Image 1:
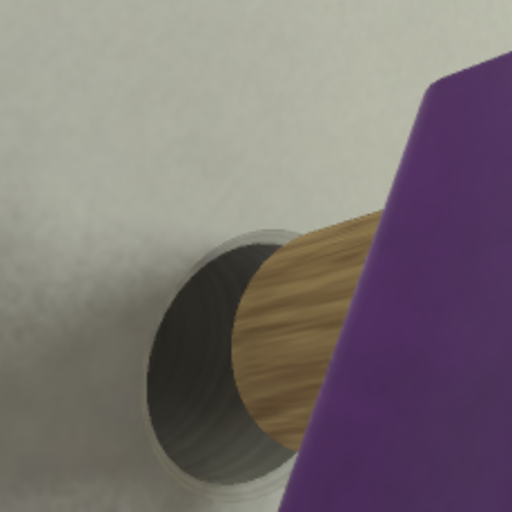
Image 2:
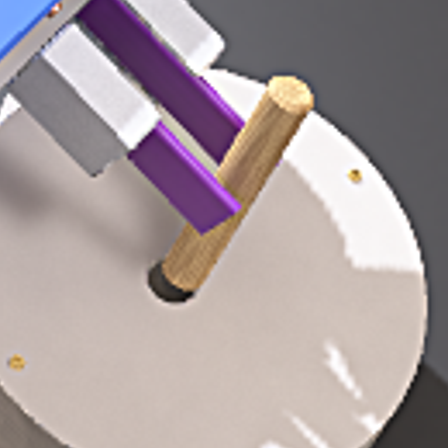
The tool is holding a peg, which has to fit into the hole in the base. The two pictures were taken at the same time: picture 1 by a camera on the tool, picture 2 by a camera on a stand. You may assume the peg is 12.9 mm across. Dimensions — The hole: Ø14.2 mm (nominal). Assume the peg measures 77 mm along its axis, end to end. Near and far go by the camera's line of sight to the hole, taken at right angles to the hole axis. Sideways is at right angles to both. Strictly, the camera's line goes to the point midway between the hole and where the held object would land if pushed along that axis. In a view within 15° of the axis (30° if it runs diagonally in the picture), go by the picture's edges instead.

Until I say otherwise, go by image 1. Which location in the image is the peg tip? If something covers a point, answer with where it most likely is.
(323, 340)
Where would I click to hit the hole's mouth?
(260, 361)
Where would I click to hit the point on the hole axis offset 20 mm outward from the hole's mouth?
(486, 388)
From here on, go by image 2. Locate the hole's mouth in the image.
(173, 280)
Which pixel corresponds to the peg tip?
(181, 275)
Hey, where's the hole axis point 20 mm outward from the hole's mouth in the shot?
(189, 244)
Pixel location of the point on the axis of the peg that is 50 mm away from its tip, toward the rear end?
(251, 160)
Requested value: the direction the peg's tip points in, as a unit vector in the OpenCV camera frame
[-0.35, 0.65, 0.67]
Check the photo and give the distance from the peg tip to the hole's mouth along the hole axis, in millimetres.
4.8 mm
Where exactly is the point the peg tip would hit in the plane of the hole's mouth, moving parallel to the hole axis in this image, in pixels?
(178, 283)
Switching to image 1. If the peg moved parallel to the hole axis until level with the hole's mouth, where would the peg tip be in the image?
(275, 335)
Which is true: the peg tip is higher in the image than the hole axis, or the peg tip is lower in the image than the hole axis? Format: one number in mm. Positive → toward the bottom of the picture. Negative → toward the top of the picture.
-1.6
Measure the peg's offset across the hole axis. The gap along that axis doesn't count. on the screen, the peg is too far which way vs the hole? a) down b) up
b
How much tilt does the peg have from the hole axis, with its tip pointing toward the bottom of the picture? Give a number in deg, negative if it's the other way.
7
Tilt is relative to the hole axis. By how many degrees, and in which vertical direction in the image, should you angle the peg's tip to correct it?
7° up
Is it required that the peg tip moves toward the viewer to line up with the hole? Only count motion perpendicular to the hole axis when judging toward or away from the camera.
yes
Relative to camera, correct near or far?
Near
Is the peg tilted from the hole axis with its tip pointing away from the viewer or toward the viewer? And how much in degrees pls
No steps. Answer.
away, 12°
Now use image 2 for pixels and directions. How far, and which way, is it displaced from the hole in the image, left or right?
1.7 mm right
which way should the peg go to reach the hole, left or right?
left
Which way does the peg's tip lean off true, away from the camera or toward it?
Toward
